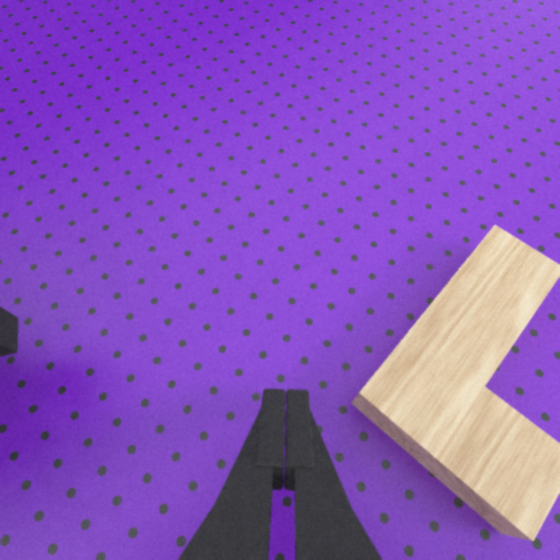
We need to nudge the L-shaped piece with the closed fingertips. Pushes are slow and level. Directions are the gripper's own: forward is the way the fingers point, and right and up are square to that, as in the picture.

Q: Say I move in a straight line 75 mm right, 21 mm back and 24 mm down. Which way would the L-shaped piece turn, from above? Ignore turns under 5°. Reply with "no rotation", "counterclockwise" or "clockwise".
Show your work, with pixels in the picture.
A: The push goes from (285, 399) to (556, 526).
In the picture, it goes mostly right.
The center of mass is at (467, 364). Projected to the push's height, it's at (471, 361).
The push's line passes below the center of mass.
Pushing right, below the center of mass, turns it counterclockwise.
Answer: counterclockwise
